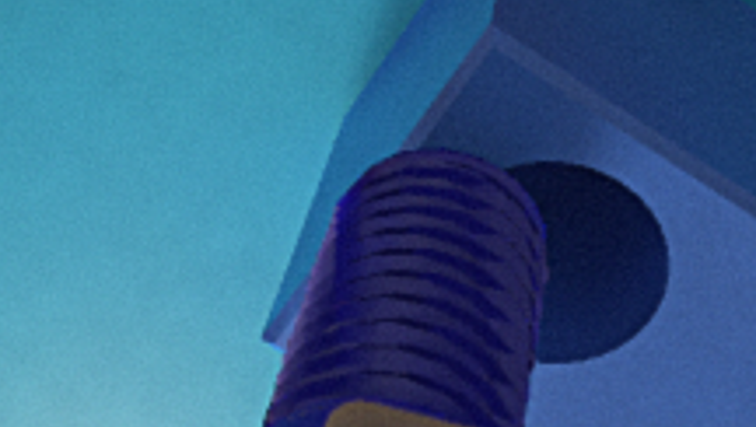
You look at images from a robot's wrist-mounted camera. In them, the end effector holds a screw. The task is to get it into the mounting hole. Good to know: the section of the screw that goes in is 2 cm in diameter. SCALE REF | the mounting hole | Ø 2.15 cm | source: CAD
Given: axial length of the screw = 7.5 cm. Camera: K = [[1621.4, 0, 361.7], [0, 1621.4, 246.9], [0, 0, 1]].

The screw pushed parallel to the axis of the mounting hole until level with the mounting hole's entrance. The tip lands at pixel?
x=443, y=222
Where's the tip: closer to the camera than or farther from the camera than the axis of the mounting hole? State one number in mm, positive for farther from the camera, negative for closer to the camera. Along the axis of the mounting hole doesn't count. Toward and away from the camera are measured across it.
-2.8
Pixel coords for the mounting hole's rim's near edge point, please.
x=569, y=162
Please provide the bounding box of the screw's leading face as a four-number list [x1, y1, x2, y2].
[341, 150, 540, 320]
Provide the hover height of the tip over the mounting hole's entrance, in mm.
3.1 mm
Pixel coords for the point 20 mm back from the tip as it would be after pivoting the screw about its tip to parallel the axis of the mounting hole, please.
x=413, y=358
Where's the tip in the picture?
x=439, y=238
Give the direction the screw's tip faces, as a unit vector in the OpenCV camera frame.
[0.16, -0.54, 0.83]
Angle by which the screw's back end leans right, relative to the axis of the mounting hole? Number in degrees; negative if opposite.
-0.7
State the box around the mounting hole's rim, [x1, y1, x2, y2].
[436, 161, 669, 364]
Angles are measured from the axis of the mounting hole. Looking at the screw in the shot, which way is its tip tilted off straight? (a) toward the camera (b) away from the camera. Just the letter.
a
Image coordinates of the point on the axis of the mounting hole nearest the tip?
x=549, y=283
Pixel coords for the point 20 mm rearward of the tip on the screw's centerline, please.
x=408, y=371
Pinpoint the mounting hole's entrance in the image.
x=551, y=266
